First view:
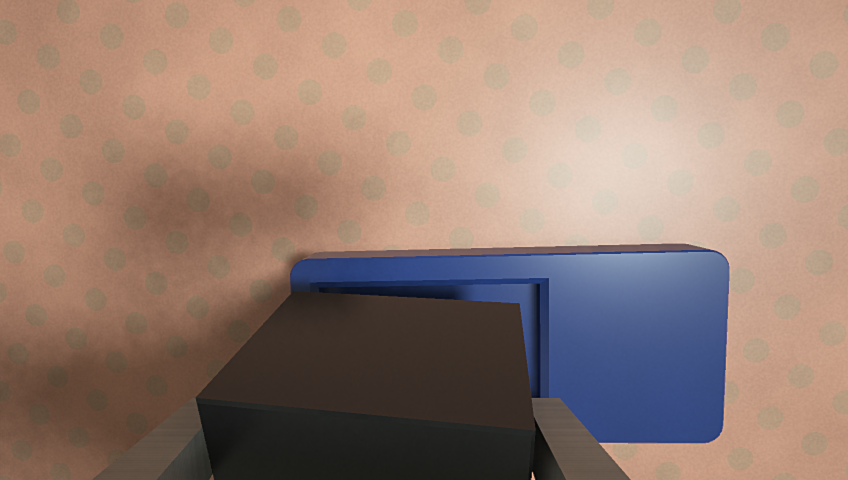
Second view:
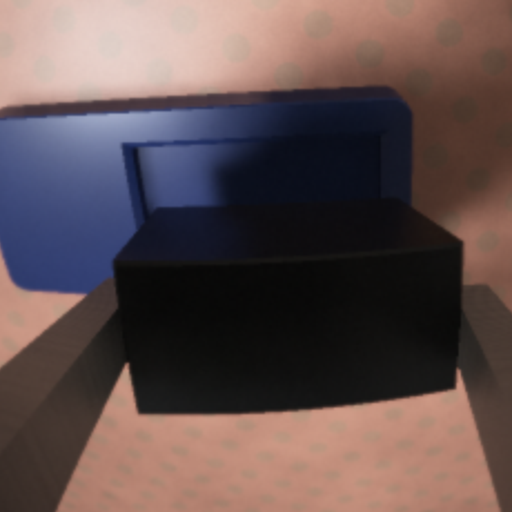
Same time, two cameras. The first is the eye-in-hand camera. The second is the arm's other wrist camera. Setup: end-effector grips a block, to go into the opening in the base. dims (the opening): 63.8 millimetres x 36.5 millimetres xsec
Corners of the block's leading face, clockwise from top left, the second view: (160, 208), (393, 198), (393, 304), (171, 317)
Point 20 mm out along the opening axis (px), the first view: (426, 378)
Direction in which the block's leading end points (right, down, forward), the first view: [0.16, -0.33, 0.93]
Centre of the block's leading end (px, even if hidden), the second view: (280, 261)
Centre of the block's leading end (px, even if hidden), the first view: (404, 346)
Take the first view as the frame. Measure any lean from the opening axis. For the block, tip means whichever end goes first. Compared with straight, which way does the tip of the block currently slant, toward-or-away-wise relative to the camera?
Toward the camera
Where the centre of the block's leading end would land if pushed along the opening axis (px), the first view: (408, 328)
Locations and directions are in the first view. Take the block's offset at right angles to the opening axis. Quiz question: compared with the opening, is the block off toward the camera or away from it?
Toward it
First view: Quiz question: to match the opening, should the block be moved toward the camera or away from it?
Away from it
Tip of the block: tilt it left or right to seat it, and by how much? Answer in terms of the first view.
Left by 3.2°
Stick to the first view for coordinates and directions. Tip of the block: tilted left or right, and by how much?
Right by 3.2°
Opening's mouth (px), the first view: (429, 349)
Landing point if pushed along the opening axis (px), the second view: (282, 232)
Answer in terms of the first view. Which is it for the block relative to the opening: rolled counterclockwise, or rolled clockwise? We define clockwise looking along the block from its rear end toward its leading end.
Clockwise
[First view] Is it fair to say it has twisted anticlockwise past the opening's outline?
No
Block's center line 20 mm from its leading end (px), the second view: (286, 292)
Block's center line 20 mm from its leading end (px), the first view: (387, 399)
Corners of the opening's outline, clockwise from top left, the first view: (316, 289), (541, 285), (542, 410), (323, 409)
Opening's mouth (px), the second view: (258, 212)
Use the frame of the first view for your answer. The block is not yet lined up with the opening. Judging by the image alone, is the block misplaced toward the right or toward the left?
Toward the left
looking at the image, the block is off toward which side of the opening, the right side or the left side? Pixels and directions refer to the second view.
the right side
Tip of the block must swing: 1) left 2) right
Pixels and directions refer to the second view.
2
